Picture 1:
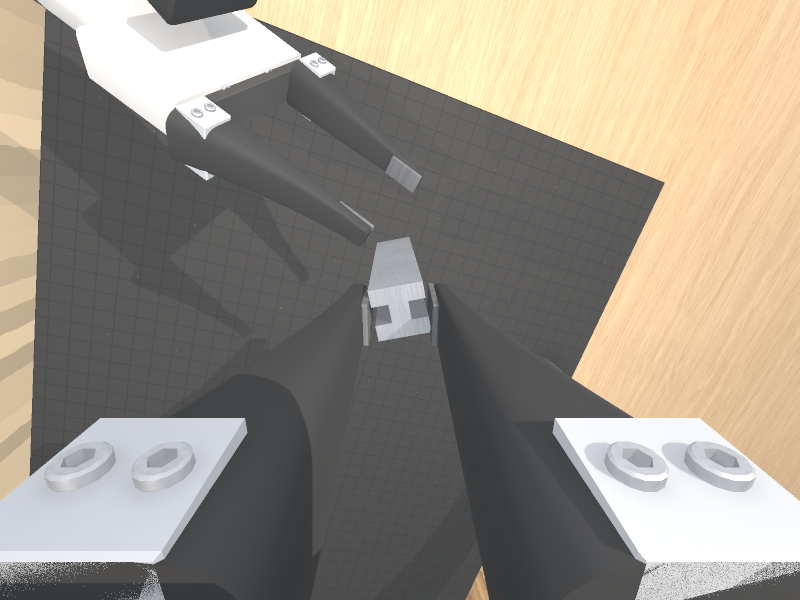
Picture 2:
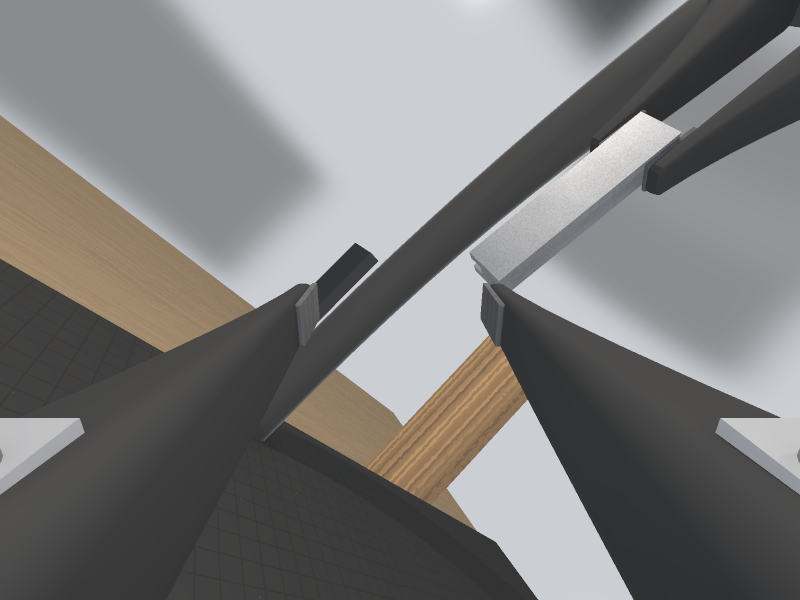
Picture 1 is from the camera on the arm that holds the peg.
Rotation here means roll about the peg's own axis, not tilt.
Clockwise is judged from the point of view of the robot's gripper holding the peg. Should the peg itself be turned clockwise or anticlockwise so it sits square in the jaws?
Clockwise
